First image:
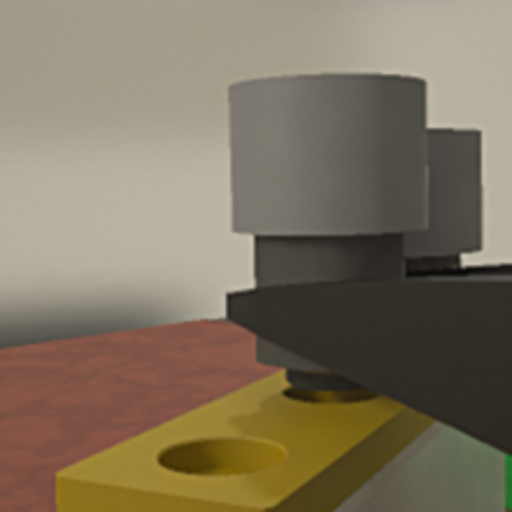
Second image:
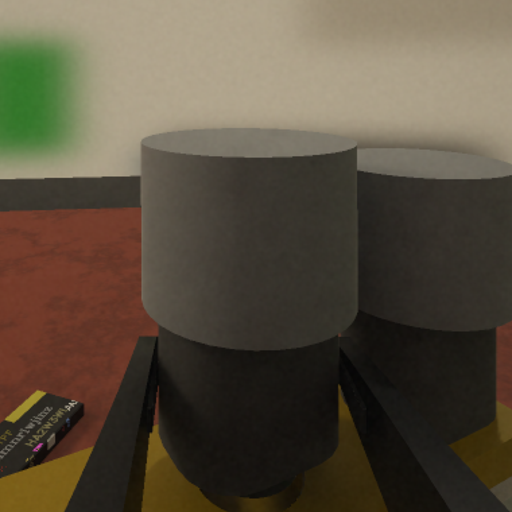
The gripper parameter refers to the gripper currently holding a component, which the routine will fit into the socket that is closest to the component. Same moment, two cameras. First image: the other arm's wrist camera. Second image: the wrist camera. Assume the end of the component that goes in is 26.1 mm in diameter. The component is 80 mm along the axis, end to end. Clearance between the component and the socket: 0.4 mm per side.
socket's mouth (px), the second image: (248, 468)
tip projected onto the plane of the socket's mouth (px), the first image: (332, 391)
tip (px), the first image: (332, 380)
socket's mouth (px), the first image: (332, 391)

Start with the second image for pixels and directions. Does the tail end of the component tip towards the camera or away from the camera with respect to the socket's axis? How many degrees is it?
0 degrees
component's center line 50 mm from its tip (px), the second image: (247, 259)
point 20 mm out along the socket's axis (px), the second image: (247, 389)
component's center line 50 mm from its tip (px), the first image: (329, 197)
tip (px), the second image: (247, 457)
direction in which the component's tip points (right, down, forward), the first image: [0.02, 1.00, 0.06]

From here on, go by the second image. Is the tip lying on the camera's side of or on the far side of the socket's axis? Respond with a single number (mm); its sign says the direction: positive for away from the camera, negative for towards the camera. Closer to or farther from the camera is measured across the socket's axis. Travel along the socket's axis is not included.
-0.1
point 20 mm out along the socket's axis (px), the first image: (331, 318)
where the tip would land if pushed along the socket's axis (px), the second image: (247, 469)
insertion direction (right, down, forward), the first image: [0.02, 1.00, 0.06]

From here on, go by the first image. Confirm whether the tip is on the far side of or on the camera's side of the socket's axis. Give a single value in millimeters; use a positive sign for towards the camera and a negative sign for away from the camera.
0.1
